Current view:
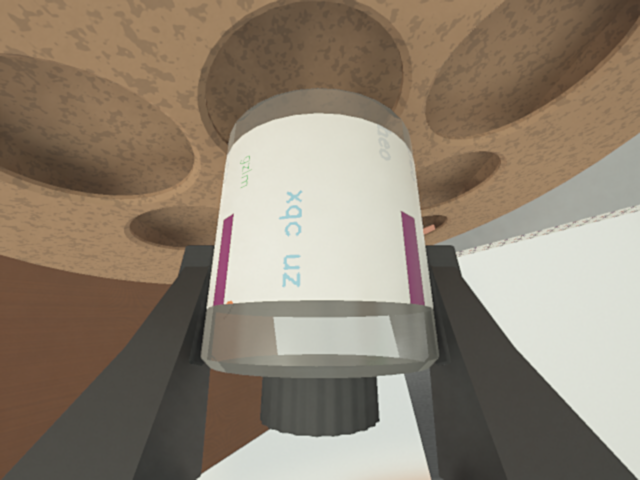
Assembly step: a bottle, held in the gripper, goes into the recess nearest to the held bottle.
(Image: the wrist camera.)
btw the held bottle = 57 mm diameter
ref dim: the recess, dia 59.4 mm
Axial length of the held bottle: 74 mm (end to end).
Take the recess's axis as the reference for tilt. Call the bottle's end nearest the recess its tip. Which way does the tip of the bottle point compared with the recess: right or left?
Right
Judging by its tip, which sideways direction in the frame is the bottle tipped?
Right
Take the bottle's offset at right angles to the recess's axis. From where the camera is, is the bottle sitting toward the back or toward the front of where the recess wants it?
back
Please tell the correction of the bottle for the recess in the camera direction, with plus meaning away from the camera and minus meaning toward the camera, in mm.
-8.8 mm
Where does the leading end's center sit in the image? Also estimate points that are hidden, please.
[319, 157]
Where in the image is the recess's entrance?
[308, 115]
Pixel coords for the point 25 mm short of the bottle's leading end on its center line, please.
[319, 227]
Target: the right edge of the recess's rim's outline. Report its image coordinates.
[403, 93]
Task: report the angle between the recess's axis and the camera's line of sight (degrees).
46
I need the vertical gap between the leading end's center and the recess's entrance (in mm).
9.2
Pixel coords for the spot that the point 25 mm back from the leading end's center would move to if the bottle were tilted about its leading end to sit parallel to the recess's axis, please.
[334, 225]
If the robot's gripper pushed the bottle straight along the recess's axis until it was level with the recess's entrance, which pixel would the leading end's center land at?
[315, 134]
